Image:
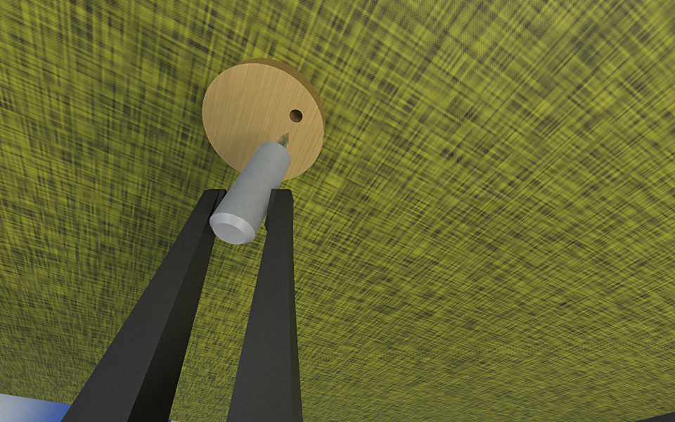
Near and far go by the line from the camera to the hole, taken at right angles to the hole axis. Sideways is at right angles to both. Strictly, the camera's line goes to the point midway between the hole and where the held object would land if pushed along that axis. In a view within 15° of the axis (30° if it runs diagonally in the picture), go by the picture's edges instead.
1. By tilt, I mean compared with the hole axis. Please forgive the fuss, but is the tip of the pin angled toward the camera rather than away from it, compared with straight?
Yes

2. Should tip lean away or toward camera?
away

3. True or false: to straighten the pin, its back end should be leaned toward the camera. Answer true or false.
true

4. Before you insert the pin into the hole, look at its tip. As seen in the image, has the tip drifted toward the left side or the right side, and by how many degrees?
The right side, 3 degrees

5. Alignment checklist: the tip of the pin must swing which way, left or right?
left
